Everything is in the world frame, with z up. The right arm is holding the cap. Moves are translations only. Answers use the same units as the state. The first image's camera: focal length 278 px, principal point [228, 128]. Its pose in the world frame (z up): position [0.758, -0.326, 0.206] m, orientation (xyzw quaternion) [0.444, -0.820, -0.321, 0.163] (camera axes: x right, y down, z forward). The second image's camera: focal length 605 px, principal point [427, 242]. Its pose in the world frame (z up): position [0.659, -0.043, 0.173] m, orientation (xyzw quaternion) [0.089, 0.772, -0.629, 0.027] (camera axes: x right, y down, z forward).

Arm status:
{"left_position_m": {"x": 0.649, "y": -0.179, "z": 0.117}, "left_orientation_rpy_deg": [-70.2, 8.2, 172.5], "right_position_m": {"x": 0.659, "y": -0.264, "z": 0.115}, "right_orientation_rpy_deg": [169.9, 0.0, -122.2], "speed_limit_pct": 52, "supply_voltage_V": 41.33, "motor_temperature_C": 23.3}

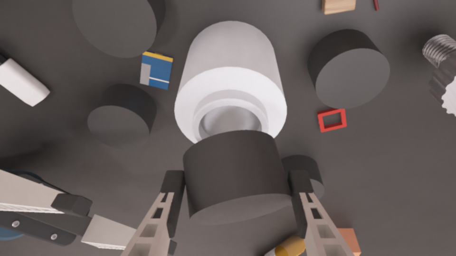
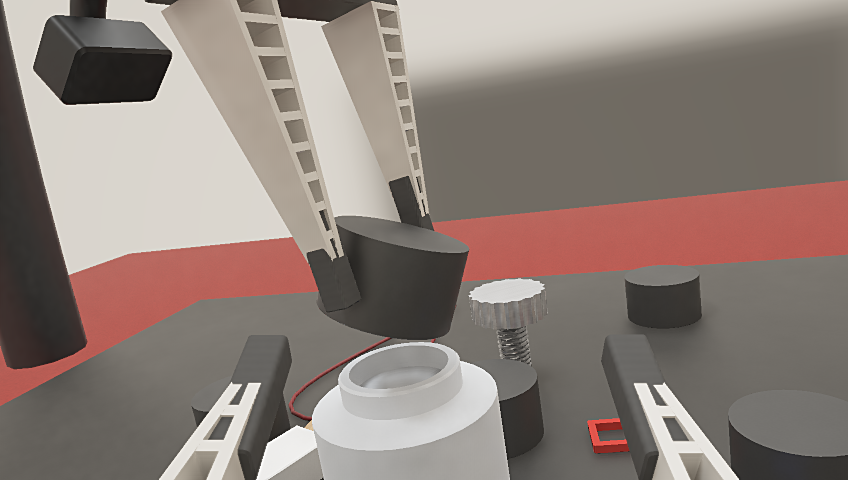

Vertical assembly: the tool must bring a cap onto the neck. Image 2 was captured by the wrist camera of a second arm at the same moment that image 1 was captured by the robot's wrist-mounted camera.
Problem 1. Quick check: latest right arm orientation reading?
[169.9, 0.0, -122.2]
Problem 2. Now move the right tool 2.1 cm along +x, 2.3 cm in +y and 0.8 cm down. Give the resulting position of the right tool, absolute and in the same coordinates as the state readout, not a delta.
{"x": 0.680, "y": -0.241, "z": 0.107}
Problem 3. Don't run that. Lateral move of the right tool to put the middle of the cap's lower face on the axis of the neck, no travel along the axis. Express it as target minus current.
{"x": -0.002, "y": 0.001, "z": 0.000}
